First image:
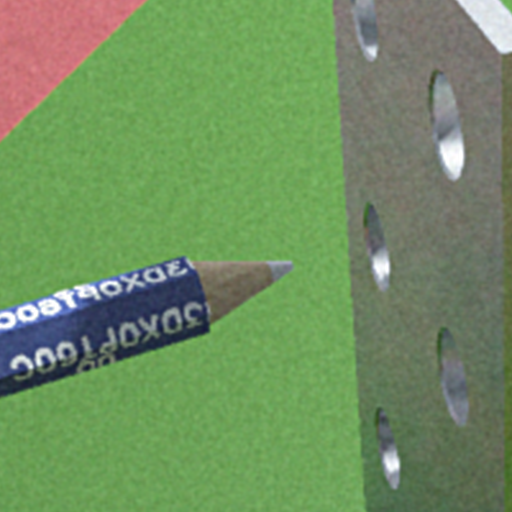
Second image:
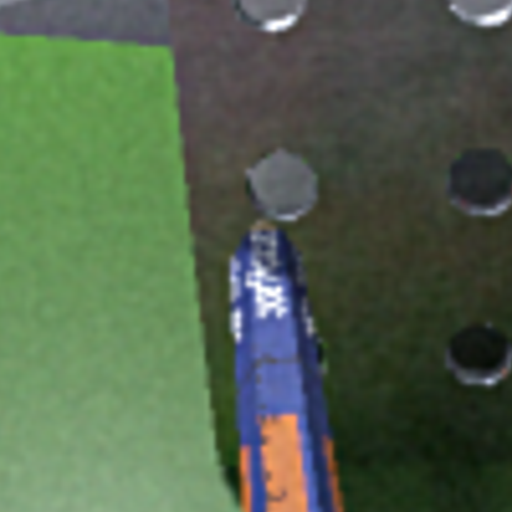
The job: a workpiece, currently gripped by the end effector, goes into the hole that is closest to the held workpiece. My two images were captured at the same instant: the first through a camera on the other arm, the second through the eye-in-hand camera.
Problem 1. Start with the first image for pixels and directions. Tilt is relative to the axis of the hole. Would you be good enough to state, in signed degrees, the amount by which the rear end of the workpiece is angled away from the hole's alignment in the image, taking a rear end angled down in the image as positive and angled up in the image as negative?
+6°
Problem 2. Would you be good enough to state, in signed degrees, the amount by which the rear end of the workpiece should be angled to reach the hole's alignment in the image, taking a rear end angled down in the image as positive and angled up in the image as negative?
-6°
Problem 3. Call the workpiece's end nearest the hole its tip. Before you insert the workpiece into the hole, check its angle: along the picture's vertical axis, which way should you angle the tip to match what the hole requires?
Down
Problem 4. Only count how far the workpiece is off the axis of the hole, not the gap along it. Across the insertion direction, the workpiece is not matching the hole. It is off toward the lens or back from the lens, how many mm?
Back from the lens, 3 mm.
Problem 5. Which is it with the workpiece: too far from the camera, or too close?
Too far from the camera, 3 mm.
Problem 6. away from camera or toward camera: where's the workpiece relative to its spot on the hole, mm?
away from camera, 3 mm
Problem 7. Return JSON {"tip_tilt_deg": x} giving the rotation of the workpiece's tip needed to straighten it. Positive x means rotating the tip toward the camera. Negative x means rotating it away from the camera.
{"tip_tilt_deg": 5}
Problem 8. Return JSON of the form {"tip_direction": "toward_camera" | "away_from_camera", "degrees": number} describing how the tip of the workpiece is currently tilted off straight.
{"tip_direction": "away_from_camera", "degrees": 5}
